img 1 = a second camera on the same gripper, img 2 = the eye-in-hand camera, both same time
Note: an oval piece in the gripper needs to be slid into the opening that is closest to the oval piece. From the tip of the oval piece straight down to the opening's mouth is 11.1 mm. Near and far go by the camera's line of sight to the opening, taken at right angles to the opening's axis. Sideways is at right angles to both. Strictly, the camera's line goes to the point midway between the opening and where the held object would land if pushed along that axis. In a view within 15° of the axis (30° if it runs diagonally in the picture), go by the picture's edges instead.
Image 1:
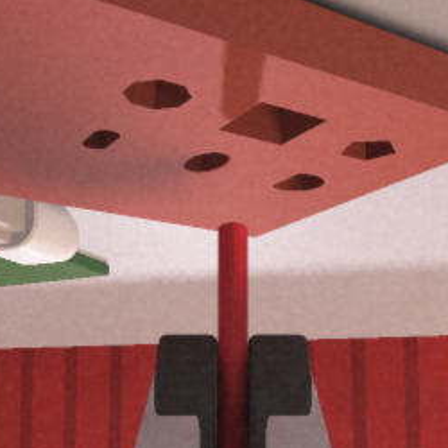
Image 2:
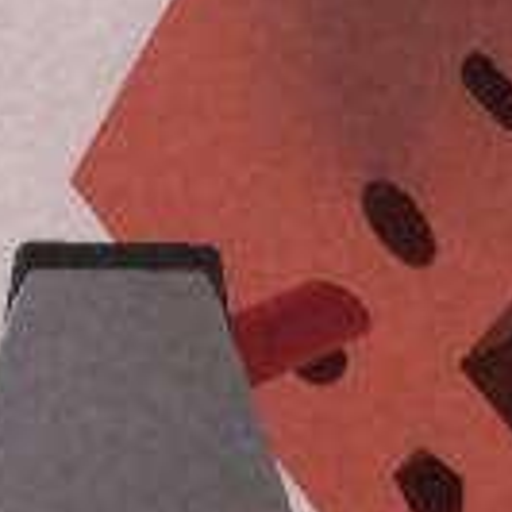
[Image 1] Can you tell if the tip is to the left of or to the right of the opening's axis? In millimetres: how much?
4.0 mm right

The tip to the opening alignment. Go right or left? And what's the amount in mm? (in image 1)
4.0 mm left

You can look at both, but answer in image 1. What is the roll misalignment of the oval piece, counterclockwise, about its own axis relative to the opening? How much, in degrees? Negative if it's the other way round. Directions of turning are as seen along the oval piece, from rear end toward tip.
32.5

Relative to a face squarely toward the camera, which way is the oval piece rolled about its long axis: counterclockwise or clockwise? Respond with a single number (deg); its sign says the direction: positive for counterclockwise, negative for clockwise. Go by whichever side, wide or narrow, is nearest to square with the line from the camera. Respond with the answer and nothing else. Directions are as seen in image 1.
0.0

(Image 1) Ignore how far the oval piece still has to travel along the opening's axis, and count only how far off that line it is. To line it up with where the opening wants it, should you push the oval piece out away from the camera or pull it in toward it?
Push out

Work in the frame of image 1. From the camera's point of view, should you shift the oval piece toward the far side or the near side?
The far side
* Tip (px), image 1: (232, 229)
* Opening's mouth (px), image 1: (206, 162)
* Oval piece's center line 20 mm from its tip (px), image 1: (232, 362)
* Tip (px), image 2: (334, 309)
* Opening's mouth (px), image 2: (397, 223)
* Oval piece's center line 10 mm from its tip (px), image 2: (254, 344)
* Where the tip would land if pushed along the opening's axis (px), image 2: (415, 273)
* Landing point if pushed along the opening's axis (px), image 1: (232, 157)
